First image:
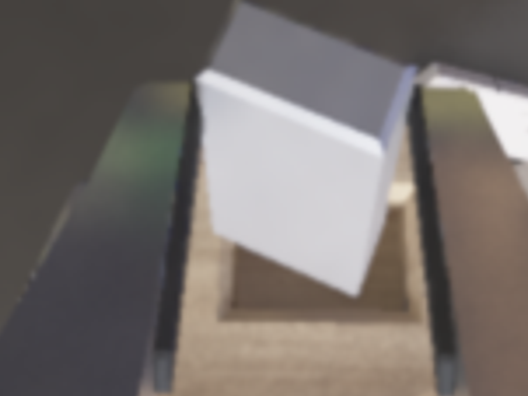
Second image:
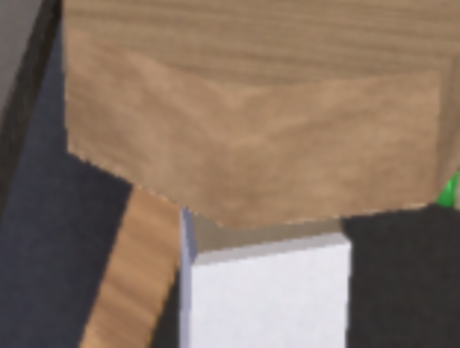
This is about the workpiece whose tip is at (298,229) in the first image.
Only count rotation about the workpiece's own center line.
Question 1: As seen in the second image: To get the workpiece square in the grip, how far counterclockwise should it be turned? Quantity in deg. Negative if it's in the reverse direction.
-22
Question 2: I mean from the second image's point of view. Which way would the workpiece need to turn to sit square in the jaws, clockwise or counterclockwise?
clockwise
